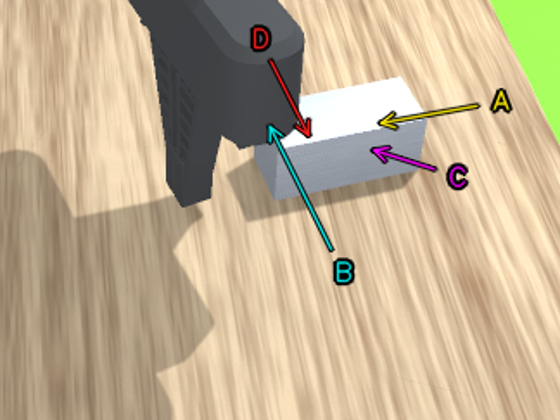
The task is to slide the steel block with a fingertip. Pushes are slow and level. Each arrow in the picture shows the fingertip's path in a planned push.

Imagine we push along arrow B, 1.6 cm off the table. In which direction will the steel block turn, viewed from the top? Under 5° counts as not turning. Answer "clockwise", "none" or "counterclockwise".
clockwise
